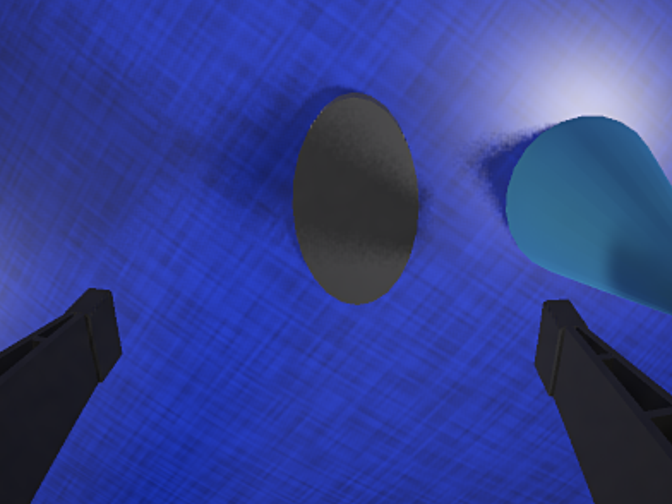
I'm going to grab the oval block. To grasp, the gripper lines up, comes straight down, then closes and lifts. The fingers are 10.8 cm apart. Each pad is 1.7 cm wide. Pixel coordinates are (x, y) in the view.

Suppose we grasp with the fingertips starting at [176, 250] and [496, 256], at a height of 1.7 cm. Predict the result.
The fingers miss it, and close on air.
